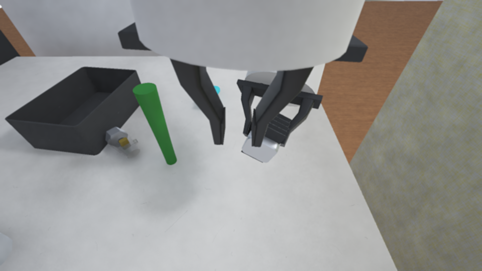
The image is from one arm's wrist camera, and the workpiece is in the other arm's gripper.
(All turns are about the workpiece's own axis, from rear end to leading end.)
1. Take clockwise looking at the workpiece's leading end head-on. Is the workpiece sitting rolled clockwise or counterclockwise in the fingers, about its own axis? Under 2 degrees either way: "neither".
Clockwise
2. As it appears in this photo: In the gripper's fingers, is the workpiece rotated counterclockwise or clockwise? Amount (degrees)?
20 degrees clockwise
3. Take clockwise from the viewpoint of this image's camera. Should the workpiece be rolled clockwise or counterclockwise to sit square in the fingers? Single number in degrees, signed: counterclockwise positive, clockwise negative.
20
